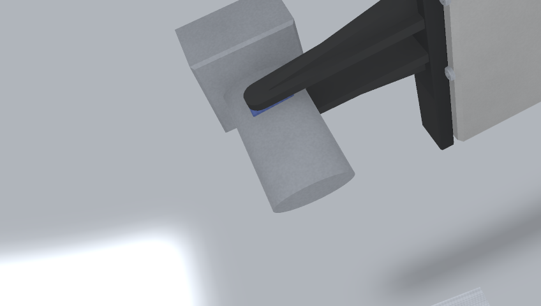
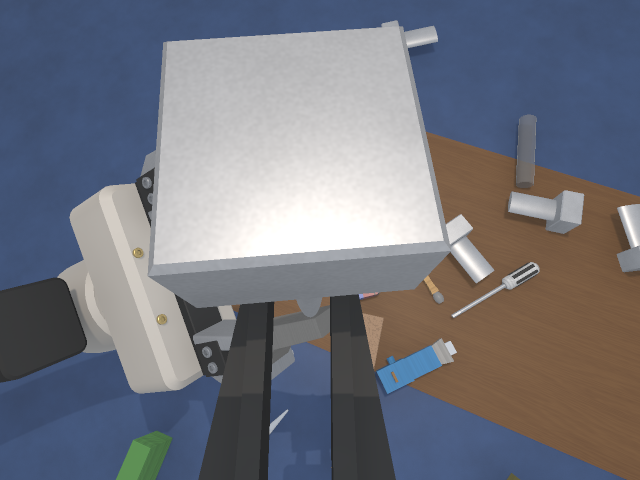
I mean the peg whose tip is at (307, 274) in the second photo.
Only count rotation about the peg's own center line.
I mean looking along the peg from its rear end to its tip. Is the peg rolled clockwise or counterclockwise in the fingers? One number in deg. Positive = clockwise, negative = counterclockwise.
-5
